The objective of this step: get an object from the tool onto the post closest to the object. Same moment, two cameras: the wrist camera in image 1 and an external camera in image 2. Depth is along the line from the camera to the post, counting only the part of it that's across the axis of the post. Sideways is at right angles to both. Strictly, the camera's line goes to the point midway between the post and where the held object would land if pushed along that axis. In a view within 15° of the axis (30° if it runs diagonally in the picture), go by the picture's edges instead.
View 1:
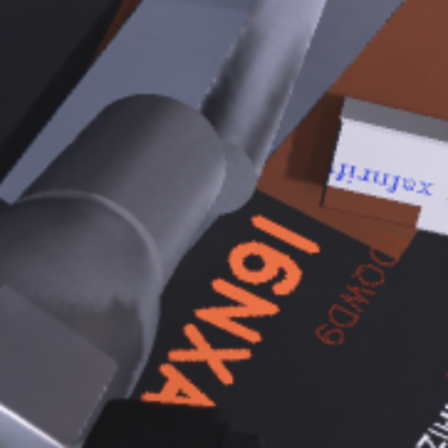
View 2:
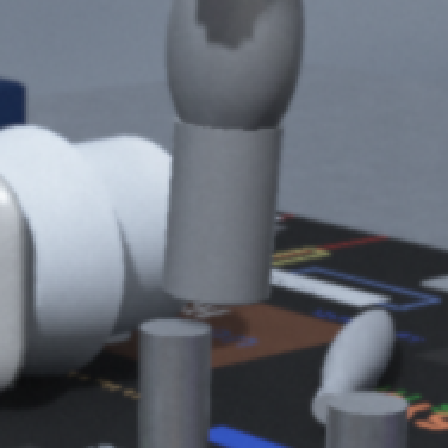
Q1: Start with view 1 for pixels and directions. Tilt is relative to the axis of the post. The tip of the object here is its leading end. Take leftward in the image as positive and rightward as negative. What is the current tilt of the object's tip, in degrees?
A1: -3°
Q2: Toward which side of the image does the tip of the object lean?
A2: Right
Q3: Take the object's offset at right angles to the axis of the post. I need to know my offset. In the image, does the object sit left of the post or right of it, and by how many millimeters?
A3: Left of it, 5.7 mm
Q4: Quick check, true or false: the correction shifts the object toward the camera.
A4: False
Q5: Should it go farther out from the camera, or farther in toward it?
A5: Farther out from the camera, 1.5 mm.
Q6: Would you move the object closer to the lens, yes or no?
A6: No
